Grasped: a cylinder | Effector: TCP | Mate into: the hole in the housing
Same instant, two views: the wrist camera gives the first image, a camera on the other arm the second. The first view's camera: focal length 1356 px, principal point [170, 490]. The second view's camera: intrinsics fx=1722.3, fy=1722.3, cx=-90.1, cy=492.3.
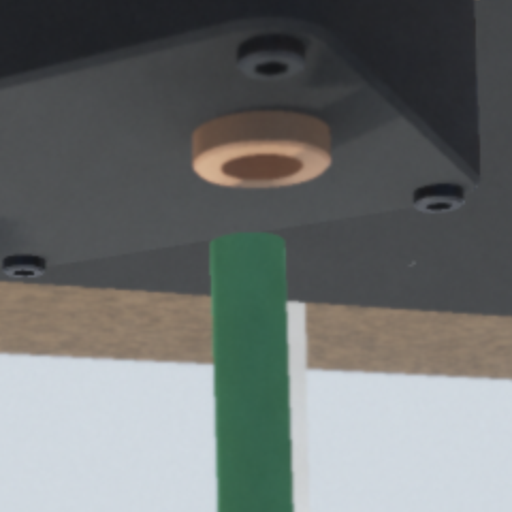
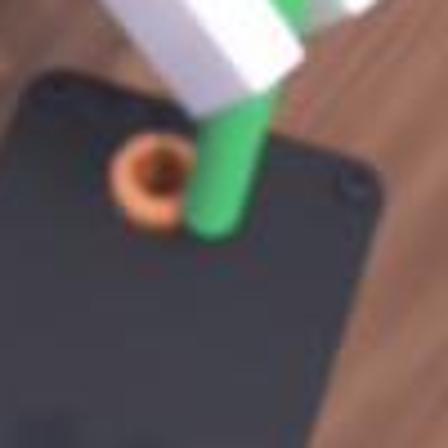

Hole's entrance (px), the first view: [261, 167]
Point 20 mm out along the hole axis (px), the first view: [265, 349]
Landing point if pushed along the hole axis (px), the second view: [204, 225]
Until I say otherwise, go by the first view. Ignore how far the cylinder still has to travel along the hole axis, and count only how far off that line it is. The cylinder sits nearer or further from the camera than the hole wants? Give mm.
Further, 11 mm.
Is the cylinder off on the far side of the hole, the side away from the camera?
Yes
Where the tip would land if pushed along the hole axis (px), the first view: [246, 198]
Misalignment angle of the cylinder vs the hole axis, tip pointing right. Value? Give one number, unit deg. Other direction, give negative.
-1
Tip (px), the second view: [209, 208]
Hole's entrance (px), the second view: [160, 173]
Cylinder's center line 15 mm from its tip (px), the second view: [224, 156]
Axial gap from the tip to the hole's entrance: 5 mm
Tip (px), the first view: [247, 243]
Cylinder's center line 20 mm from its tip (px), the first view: [252, 413]
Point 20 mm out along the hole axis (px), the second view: [177, 106]
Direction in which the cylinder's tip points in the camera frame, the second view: [0.03, 0.35, 0.94]
